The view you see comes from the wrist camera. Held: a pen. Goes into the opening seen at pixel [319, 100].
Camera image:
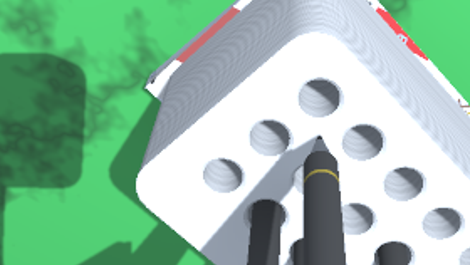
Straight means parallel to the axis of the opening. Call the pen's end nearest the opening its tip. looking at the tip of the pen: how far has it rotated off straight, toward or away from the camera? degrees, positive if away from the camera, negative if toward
+6°

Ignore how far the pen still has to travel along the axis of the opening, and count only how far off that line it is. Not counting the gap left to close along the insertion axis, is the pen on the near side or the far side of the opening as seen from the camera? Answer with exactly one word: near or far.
far

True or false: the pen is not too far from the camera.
False
